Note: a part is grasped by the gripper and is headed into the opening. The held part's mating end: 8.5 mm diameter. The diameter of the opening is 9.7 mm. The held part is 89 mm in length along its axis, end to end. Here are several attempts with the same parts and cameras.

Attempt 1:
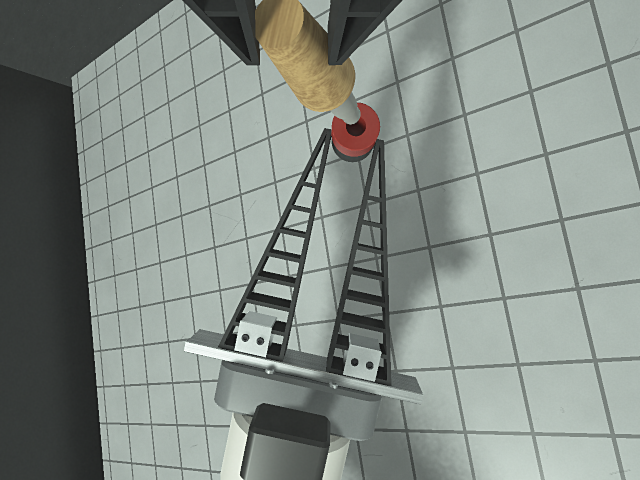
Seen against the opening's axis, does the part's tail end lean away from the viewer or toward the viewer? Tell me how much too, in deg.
Toward, 3°

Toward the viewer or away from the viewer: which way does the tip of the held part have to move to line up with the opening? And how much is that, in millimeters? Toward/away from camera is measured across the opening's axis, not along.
Toward, 0.8 mm

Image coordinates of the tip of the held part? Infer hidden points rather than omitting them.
(351,115)

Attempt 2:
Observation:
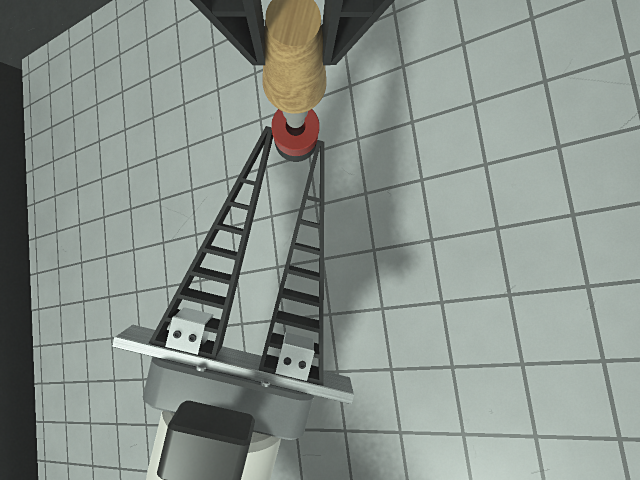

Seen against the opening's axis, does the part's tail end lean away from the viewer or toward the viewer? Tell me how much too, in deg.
0°

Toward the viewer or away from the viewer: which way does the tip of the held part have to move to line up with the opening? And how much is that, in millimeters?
0.0 mm

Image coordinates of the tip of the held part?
(295,118)

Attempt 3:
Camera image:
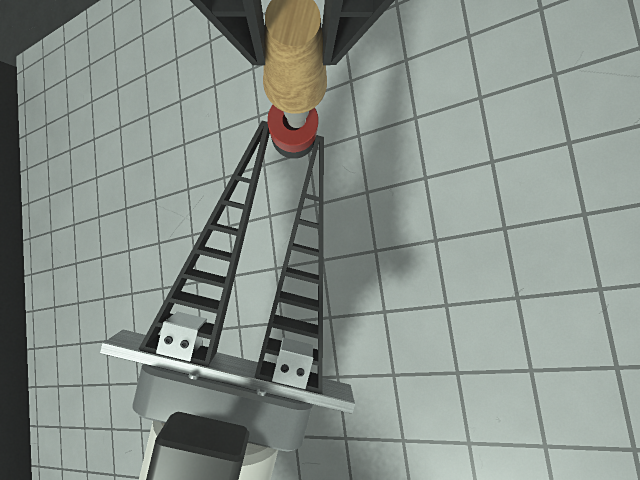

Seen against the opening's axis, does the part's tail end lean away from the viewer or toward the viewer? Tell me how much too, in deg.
0°

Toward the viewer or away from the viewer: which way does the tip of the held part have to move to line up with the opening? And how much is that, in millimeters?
Toward, 0.4 mm

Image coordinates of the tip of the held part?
(296,118)

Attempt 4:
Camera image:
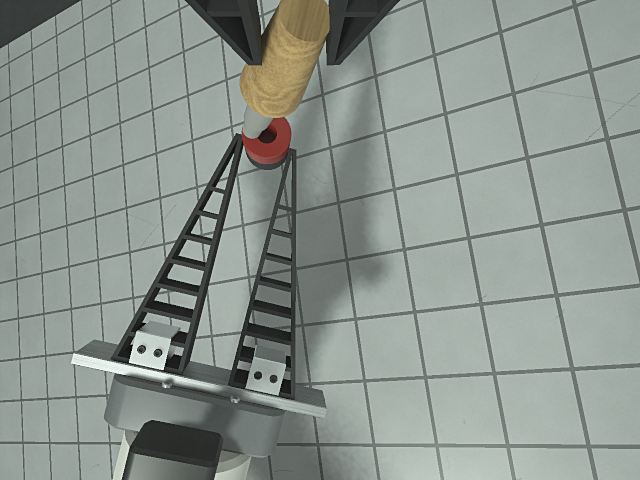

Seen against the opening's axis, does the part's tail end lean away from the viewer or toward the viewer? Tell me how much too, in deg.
Away, 2°

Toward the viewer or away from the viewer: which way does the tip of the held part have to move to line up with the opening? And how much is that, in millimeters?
Away, 0.5 mm

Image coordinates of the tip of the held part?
(251,129)

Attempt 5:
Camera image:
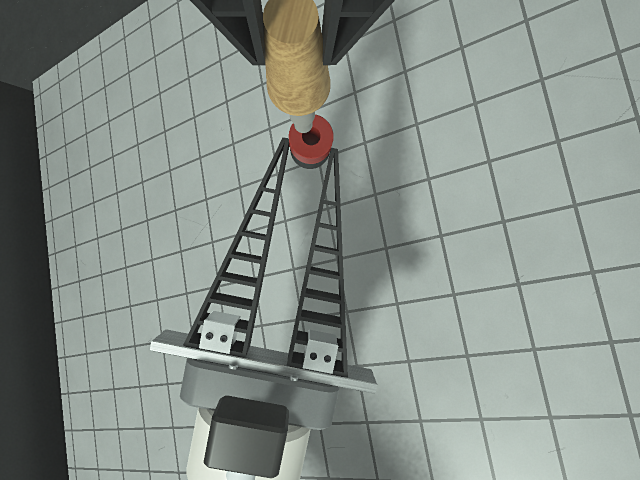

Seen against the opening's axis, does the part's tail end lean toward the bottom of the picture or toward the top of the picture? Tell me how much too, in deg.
Up, 2°

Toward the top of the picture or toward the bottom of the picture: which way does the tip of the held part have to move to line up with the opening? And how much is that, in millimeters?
Up, 1.4 mm

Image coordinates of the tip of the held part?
(303,124)

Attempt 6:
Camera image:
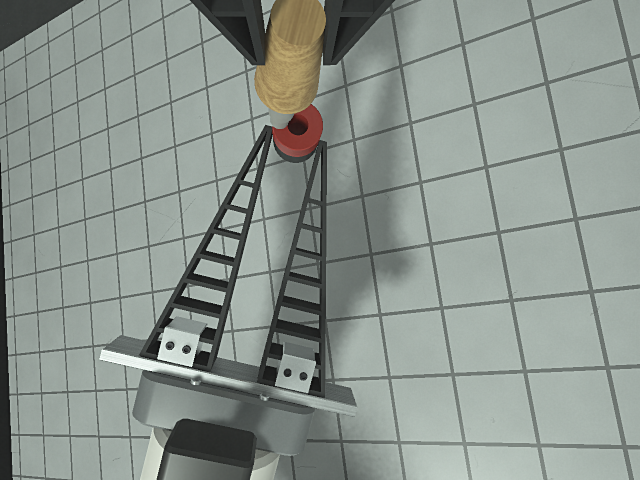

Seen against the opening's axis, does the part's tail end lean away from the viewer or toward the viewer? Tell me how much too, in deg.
Away, 1°

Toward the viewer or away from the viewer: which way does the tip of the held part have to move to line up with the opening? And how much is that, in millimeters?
Toward, 1.1 mm

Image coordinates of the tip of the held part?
(279,120)

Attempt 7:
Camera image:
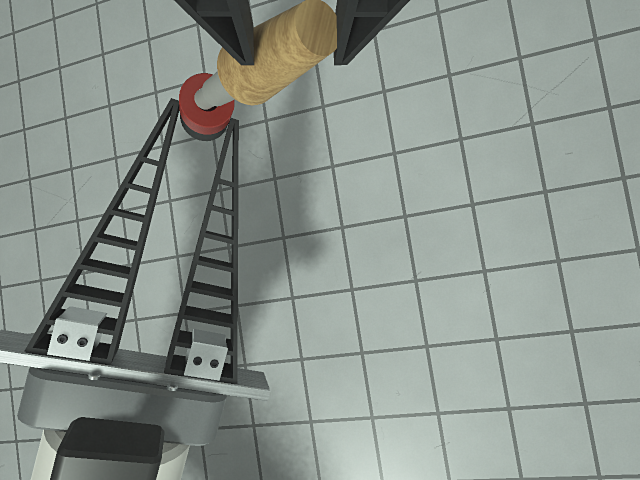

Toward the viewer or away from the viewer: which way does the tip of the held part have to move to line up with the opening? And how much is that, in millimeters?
Away, 0.4 mm

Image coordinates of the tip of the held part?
(203,99)

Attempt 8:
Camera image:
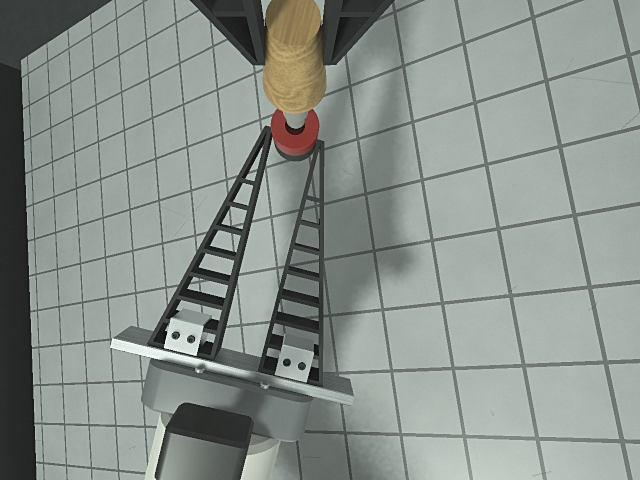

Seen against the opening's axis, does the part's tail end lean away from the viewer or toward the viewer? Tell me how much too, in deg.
0°

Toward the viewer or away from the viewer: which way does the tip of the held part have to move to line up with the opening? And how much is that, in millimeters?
Away, 0.2 mm

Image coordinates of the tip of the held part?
(295,119)
